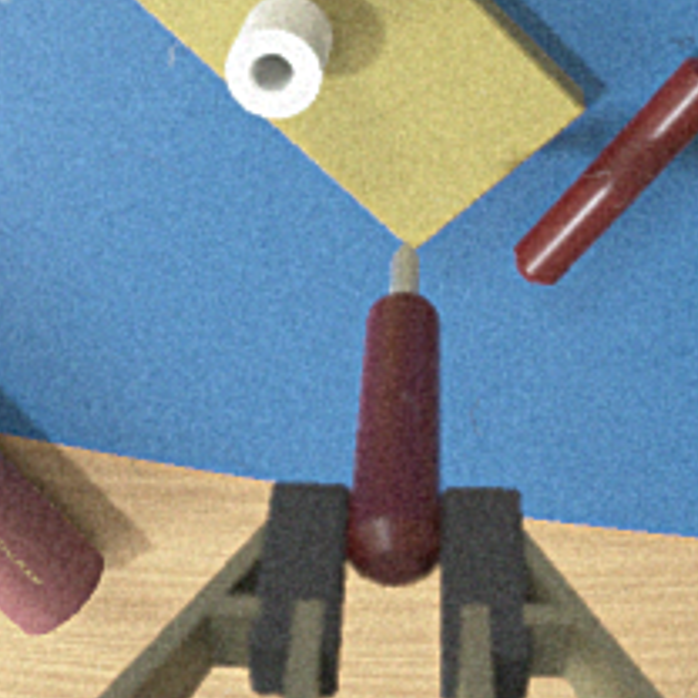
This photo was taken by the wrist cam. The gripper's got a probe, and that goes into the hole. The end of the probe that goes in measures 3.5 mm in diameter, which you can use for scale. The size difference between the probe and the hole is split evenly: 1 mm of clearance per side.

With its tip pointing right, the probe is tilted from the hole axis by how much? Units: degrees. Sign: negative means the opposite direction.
-2

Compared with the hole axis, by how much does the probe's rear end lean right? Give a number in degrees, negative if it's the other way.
2

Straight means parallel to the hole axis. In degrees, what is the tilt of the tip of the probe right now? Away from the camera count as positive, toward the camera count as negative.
+3°

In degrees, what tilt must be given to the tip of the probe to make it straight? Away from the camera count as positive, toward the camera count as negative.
-3°

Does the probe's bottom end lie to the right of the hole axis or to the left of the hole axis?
right

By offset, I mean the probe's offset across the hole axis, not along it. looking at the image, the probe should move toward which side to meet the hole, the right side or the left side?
the left side

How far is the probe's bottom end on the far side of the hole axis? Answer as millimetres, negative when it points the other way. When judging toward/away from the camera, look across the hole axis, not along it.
14.7

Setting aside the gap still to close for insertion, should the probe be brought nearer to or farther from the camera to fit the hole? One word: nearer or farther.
nearer

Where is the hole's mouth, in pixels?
[273, 74]

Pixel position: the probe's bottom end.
[406, 241]

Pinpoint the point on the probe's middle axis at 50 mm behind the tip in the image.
[396, 495]

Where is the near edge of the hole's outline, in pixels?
[277, 54]

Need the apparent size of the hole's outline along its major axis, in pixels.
44 px

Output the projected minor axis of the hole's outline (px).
39 px

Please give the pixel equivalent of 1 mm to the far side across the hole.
7.2

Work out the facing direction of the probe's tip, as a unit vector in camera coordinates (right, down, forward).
[0.06, -0.41, 0.91]

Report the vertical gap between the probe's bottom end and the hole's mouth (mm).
7.9 mm

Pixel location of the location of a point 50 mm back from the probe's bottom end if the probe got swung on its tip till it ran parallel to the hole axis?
[372, 512]
